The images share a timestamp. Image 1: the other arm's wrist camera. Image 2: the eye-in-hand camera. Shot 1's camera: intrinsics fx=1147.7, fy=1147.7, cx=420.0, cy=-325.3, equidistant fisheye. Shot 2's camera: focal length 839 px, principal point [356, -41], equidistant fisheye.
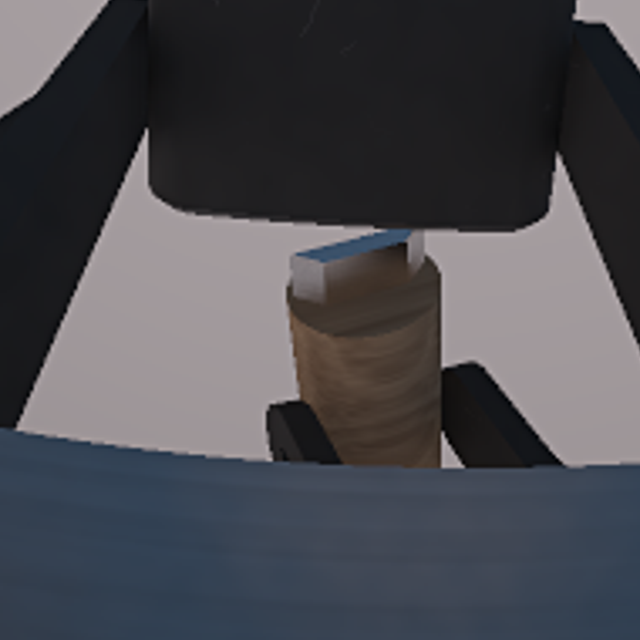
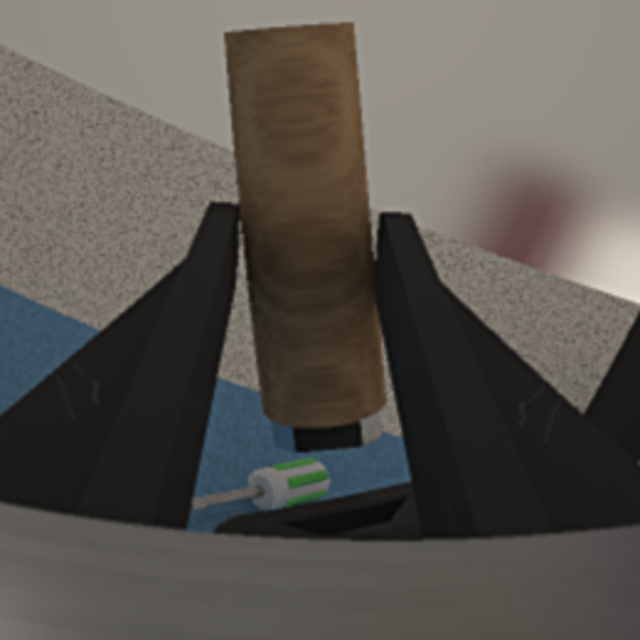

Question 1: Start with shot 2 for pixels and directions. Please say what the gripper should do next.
Tilt the grasped piece's tail end 10 deg right and 8 deg towards the camera, pivoting on its tip. Turn it 20 deg counterclockwise, as seen from its tail end. Shift the grasped piece 0.0056 m right and 0.0065 m towards the camera. Then slide it straight in.

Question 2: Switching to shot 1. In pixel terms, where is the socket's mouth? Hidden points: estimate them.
[350, 205]

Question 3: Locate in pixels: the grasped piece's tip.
[361, 244]

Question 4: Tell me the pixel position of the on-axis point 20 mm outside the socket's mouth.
[343, 325]

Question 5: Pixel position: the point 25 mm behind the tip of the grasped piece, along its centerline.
[368, 354]

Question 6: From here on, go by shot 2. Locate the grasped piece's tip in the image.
[328, 446]

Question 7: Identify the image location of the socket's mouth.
[352, 517]

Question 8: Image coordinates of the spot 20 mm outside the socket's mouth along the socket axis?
[362, 433]

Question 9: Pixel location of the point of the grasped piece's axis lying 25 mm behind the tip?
[315, 323]

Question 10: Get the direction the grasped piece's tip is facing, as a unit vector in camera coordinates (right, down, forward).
[0.08, 0.99, -0.10]

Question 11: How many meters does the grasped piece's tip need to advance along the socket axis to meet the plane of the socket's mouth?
0.0117 m

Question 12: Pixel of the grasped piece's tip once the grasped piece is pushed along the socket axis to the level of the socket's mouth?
[324, 493]

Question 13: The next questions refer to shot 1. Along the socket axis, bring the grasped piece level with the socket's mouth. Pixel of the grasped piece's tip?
[366, 174]

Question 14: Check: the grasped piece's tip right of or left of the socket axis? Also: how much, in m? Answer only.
0.0018 m right
